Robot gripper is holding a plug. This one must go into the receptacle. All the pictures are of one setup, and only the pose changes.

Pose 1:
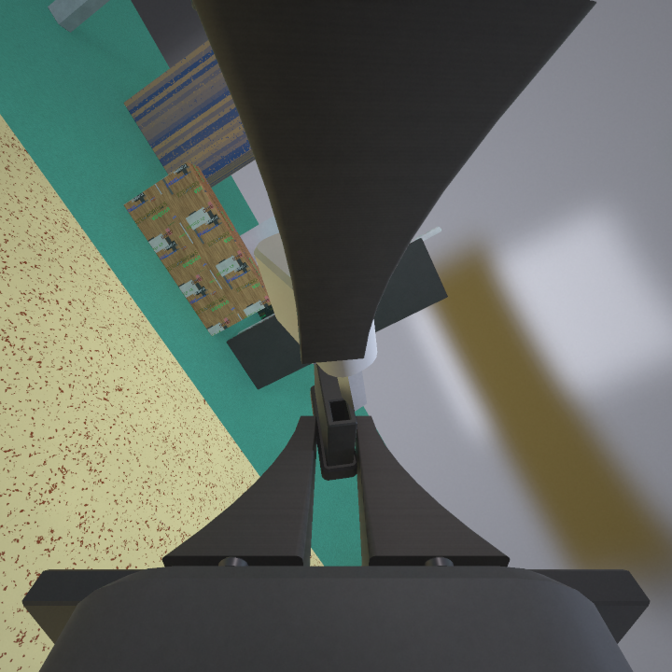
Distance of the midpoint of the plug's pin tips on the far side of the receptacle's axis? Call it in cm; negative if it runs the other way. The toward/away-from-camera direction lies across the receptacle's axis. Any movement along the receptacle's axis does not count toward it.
-0.01
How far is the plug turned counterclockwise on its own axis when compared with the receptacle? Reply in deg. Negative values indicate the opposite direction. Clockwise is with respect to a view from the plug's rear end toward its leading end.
23.1
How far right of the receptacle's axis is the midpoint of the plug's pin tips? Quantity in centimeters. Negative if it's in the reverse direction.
-0.01
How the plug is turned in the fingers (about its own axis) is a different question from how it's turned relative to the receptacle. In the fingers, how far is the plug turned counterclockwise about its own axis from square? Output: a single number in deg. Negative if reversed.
22.9
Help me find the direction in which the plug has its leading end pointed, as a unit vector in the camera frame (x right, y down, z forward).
[0.15, 0.74, 0.66]
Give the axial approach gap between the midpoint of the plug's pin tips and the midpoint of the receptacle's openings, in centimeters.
0.14

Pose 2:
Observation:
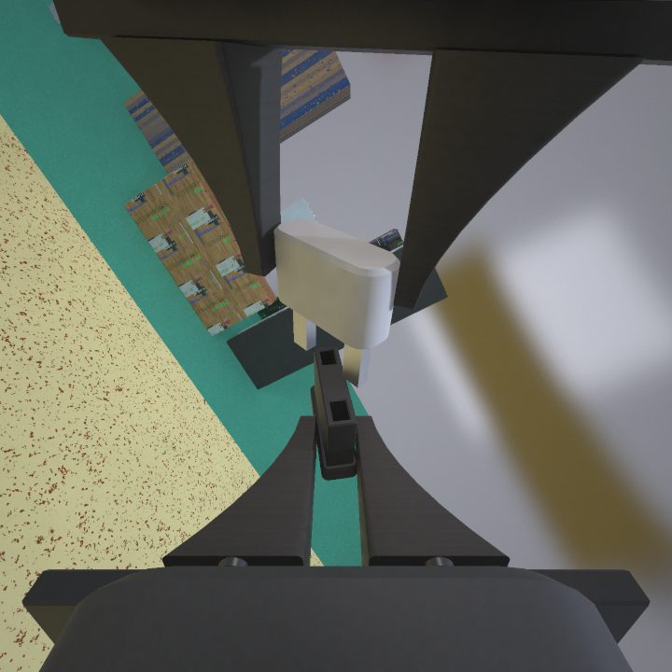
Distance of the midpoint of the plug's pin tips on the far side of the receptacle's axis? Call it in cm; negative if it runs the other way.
0.78
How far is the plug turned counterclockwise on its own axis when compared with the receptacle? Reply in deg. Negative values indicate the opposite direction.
35.8
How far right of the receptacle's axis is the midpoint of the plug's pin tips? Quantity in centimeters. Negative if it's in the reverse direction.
-0.17
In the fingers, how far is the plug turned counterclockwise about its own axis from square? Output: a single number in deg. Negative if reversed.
-25.5
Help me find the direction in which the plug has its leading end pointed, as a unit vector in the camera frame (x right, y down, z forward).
[-0.04, 0.79, 0.62]
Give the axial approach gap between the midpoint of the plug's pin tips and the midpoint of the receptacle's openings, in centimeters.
0.07

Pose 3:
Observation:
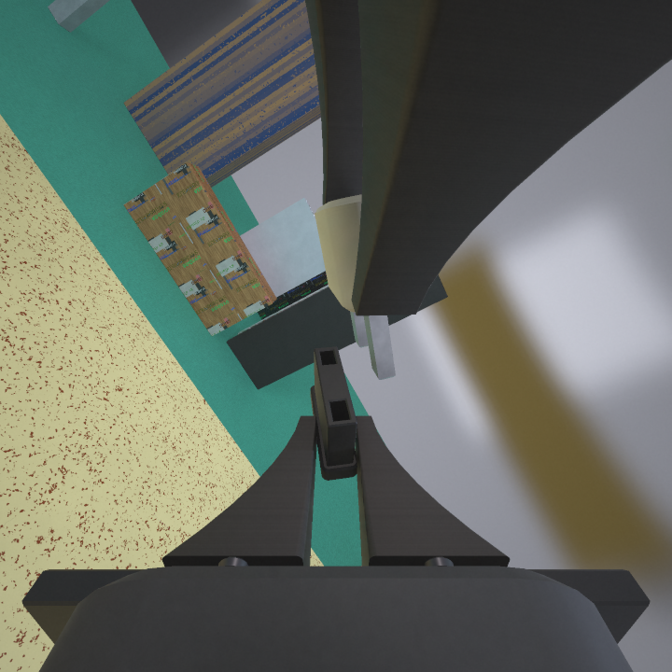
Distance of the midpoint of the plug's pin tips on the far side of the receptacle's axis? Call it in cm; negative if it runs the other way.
-0.25
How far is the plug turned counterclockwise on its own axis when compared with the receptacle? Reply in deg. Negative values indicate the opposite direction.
0.0
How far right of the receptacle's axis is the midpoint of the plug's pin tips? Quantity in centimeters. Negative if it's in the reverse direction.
1.05
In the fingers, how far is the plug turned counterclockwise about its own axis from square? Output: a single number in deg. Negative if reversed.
3.1
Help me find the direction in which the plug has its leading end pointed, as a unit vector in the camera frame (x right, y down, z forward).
[0.18, 0.93, 0.32]
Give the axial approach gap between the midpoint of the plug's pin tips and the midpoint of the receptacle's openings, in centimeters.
1.26

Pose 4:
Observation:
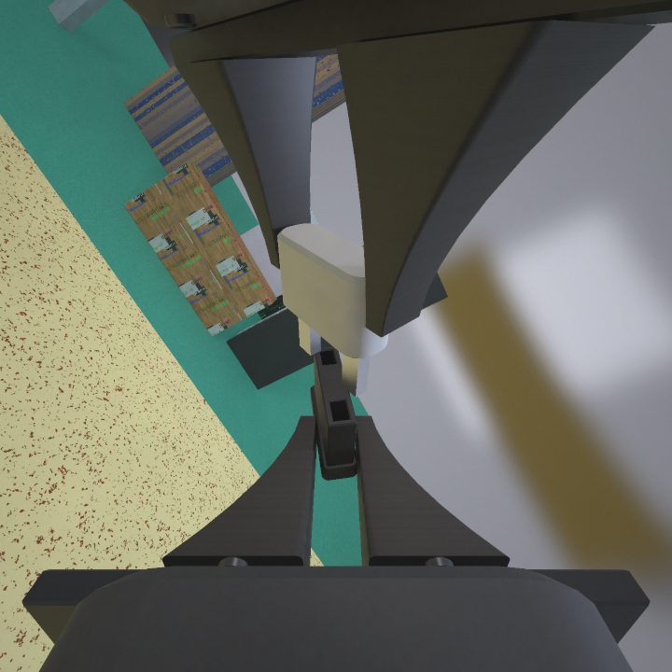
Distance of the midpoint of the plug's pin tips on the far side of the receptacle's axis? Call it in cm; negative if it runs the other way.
0.54
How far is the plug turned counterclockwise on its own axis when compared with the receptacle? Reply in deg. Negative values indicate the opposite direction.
28.6
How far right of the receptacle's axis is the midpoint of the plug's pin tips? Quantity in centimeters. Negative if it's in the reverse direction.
-0.09
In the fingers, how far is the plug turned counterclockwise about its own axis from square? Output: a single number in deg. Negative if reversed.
0.0
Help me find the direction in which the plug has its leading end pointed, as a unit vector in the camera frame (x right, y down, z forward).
[-0.02, 0.79, 0.61]
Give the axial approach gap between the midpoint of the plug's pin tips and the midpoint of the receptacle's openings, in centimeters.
0.02

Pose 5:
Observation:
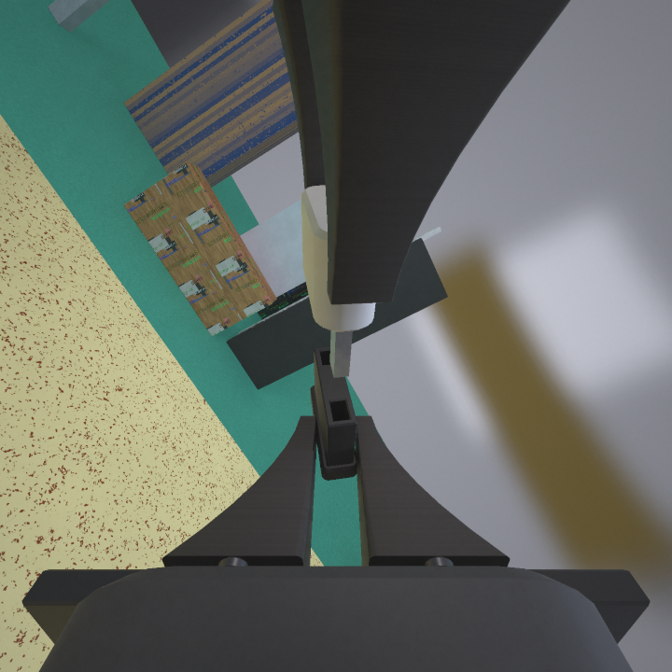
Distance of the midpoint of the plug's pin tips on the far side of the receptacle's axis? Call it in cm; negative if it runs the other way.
0.51
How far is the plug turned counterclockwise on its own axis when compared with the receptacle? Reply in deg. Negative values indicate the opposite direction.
0.4
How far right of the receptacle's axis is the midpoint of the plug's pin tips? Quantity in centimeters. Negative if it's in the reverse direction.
-0.05
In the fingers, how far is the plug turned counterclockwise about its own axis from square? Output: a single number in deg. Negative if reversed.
0.0
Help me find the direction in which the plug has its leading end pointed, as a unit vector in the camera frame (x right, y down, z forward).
[-0.04, 0.79, 0.61]
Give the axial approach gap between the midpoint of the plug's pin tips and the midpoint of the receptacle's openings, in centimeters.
0.97

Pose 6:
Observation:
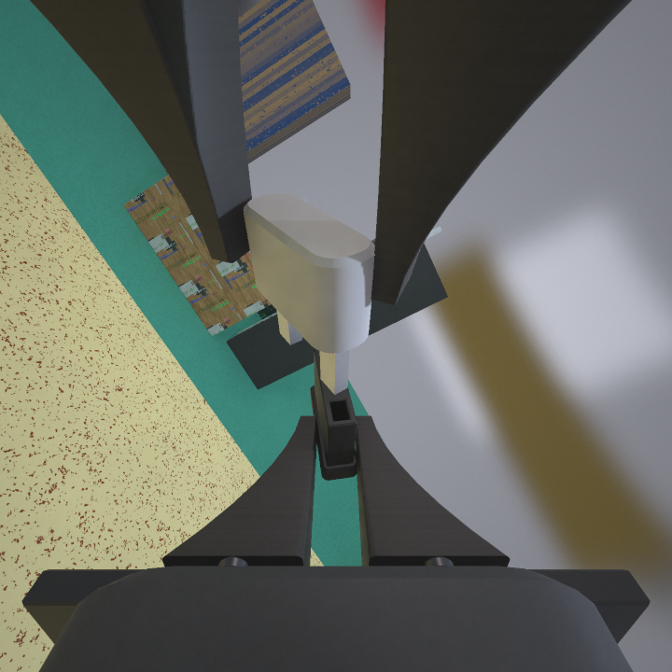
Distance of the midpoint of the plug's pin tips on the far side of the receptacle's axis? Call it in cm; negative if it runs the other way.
-0.13
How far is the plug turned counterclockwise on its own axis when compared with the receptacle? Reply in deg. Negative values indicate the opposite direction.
26.0
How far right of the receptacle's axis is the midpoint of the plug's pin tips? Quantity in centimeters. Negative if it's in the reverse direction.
-0.63
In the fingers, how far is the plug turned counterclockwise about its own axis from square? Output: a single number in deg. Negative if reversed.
-30.6
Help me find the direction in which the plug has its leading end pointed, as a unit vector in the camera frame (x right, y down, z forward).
[-0.01, 0.75, 0.66]
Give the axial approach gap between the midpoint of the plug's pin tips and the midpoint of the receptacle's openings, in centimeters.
0.95

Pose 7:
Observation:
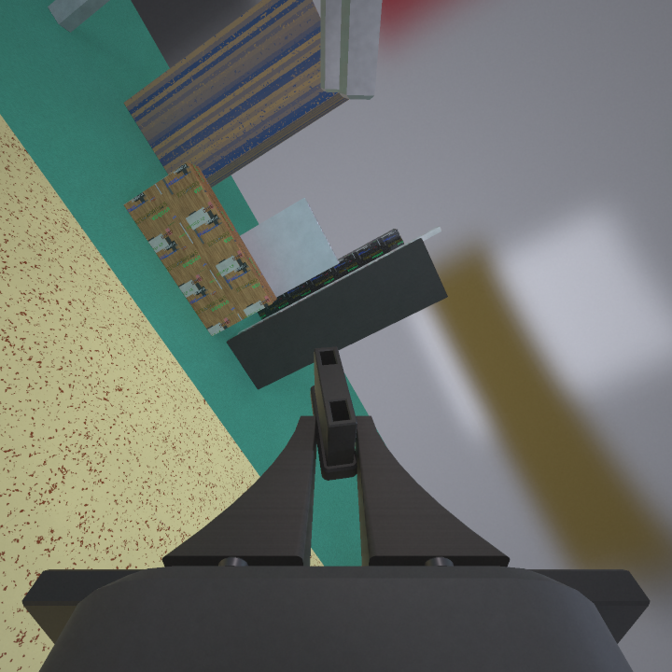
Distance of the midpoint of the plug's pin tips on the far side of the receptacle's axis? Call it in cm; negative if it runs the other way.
0.00
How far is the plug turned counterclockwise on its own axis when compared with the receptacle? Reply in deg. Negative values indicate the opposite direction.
0.0
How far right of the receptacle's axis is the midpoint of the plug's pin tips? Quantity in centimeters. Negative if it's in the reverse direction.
0.00
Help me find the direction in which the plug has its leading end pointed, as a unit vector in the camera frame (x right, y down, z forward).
[-0.03, 0.79, 0.61]
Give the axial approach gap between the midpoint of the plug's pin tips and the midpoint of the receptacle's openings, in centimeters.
6.93

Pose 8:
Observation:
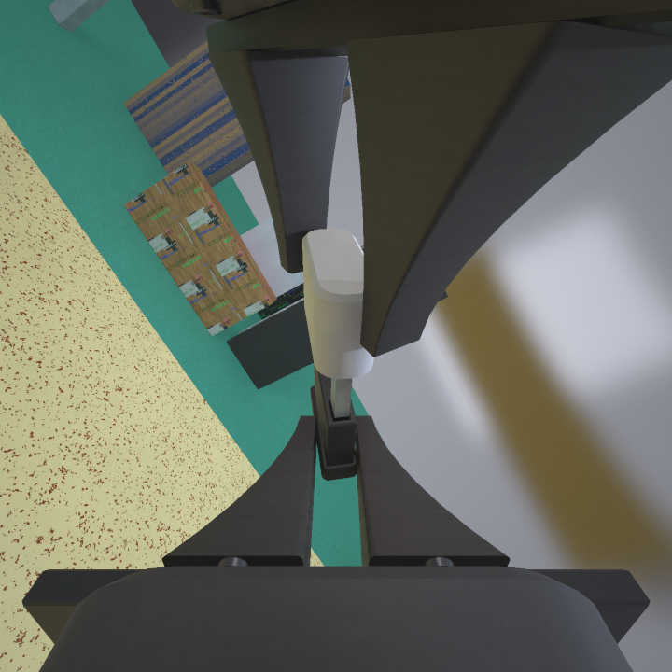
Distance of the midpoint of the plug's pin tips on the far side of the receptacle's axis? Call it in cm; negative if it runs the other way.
0.00
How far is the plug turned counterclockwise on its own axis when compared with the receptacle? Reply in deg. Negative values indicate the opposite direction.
0.0
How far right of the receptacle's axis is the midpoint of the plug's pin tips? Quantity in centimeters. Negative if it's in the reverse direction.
0.01
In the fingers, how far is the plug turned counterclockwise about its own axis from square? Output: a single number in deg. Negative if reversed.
-21.2
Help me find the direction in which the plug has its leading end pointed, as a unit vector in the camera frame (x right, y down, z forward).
[-0.03, 0.79, 0.61]
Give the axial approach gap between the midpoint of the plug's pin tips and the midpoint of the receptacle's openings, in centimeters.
0.02
